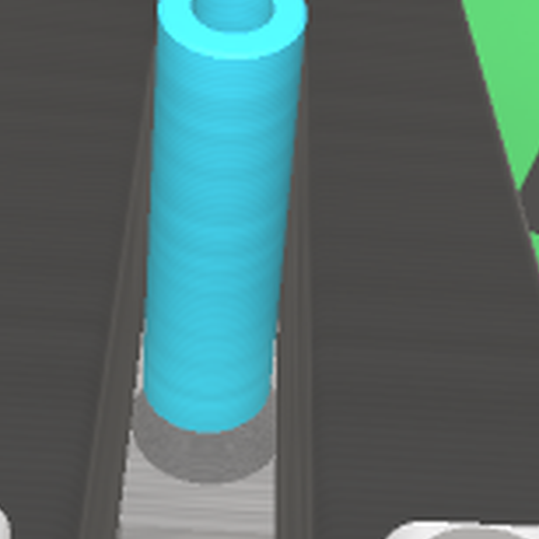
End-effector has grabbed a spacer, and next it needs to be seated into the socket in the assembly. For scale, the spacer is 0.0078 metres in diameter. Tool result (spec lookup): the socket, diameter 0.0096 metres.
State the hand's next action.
It's lined up and straight, so push it straight in.
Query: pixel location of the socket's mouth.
(209, 419)
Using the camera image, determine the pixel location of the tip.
(207, 380)
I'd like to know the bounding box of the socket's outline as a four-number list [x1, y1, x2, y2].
[131, 358, 286, 484]
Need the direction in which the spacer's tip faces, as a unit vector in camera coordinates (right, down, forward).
[-0.08, 0.82, 0.57]
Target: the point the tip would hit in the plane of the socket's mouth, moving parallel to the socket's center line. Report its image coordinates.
(204, 416)
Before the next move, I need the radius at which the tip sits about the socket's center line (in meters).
0.000
